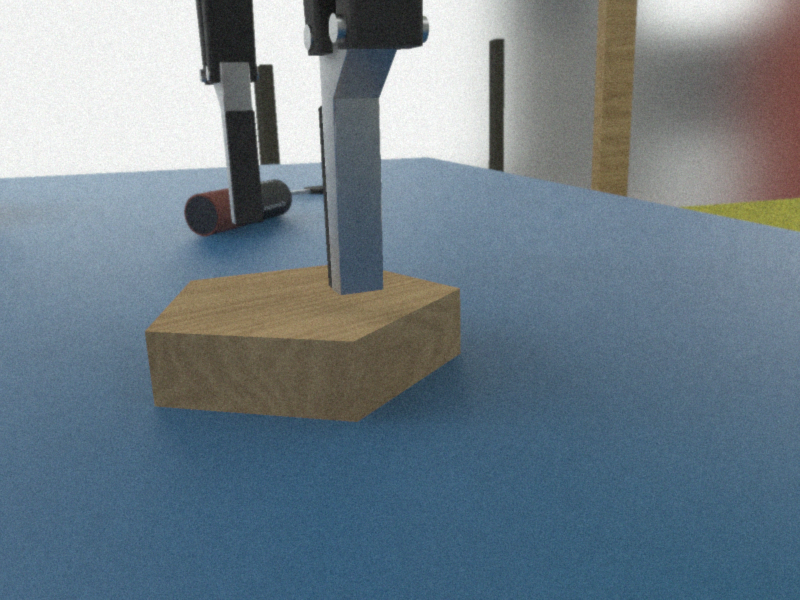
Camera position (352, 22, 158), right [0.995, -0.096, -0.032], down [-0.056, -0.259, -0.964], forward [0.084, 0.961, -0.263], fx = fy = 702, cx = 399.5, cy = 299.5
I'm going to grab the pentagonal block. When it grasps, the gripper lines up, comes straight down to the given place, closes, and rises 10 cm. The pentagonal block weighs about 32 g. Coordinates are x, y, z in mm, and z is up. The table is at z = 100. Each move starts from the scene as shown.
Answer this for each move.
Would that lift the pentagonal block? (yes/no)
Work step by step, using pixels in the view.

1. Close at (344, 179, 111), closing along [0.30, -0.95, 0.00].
Open fingertips: (262, 276) and (387, 394)
Their height above the table: 11 mm
Way in: clear.
The fingers overlap it by 5 mm from their tips.
Width at the pads: 66 mm
Once gripped, the pads press on it head-on.
Weight: about 32 g
Center of mass: (304, 329), 2 mm horizontally from the middle of where it's gripped
The pads can hold that.
Answer: yes

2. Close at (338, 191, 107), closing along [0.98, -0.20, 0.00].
Open fingertips: (98, 324) and (488, 325)
Their height above the table: 7 mm
Way in: clear.
The fingers overlap it by 9 mm from their tips.
Width at the pads: 69 mm
Once gripped, the pads press on it about 5° from head-on.
Weight: about 32 g
Center of mass: (304, 329), 7 mm horizontally from the middle of where it's gripped
The pads can hold that.
Answer: yes

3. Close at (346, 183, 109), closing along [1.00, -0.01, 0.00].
Open fingertips: (104, 334) and (523, 311)
Their height above the table: 9 mm
Way in: clear.
The fingers overlap it by 7 mm from their tips.
Width at the pads: 67 mm
Once gripped, the pads press on it head-on.
Weight: about 32 g
Center of mass: (304, 329), 4 mm horizontally from the middle of where it's gripped
The pads can hold that.
Answer: yes
